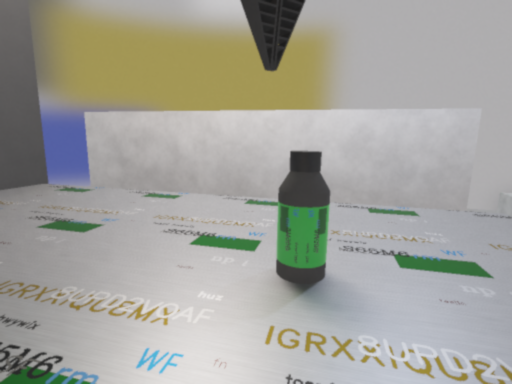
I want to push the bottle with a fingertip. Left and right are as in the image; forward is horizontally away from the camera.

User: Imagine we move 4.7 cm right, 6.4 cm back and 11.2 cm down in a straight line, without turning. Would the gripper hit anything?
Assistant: No.
